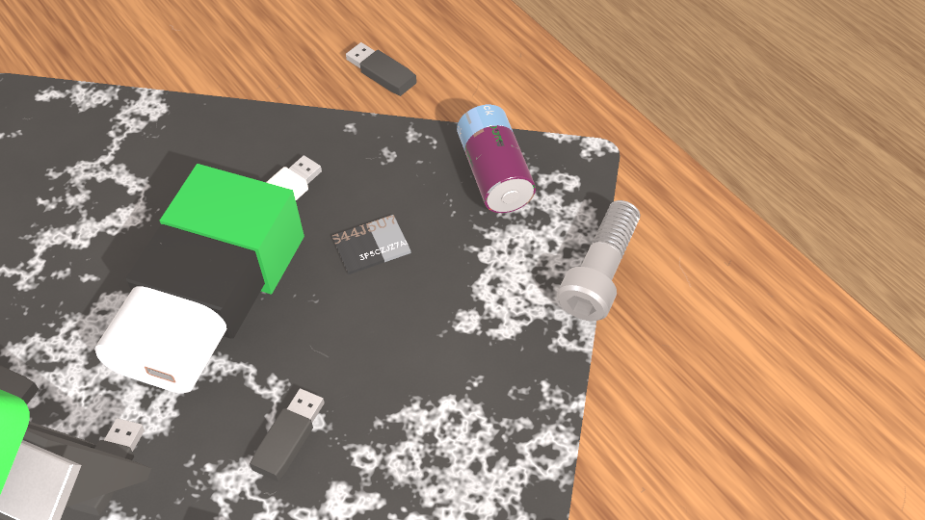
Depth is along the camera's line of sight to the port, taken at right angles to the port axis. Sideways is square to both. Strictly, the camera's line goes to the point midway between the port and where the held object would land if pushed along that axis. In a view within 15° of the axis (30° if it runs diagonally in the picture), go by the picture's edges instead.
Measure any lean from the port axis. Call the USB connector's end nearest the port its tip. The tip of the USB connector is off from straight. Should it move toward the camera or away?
toward
